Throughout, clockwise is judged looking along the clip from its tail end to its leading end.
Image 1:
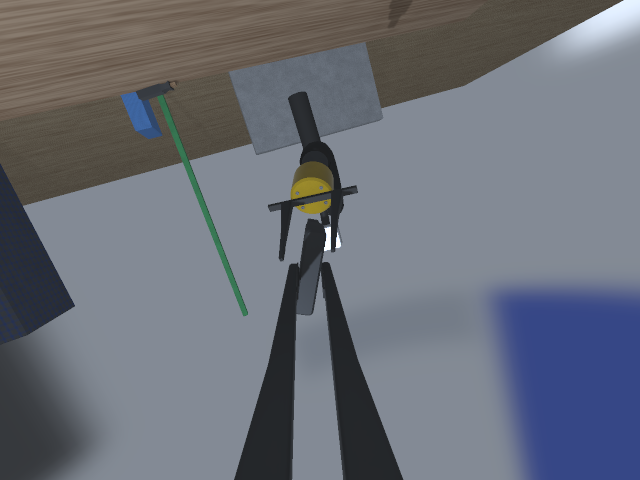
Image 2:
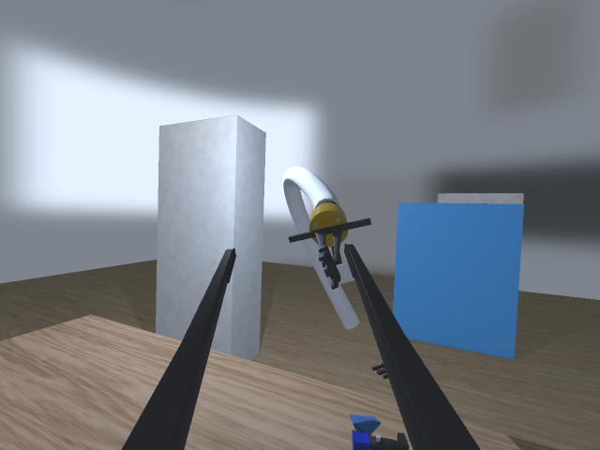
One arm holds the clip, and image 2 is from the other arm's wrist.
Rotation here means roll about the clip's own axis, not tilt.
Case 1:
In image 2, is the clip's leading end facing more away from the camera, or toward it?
toward

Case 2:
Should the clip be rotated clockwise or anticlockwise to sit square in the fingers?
anticlockwise
